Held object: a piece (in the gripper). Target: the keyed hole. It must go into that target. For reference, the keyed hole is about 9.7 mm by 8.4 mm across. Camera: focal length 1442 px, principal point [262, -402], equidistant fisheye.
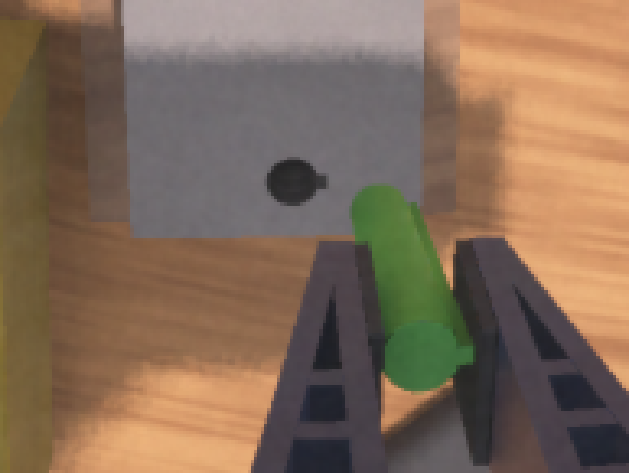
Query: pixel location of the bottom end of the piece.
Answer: [379, 210]
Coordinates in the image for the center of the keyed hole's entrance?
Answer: [292, 182]
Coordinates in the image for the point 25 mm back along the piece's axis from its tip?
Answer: [393, 261]
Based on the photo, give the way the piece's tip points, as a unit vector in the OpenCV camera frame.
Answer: [0.01, 0.17, 0.99]
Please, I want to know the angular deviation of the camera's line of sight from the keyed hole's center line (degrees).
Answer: 23.9
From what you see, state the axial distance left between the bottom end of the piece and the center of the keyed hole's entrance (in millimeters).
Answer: 31.5
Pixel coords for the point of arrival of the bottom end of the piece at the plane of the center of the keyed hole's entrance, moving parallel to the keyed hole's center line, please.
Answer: [360, 128]
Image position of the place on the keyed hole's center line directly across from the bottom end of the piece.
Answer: [300, 270]
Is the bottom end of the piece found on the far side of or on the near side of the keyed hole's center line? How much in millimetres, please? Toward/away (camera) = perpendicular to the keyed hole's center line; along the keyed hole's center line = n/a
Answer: 7.6 mm to the near side
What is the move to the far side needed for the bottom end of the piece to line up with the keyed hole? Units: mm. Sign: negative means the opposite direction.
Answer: 7.6
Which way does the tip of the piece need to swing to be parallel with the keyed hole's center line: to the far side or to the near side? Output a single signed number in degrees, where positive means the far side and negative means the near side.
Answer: -10.4
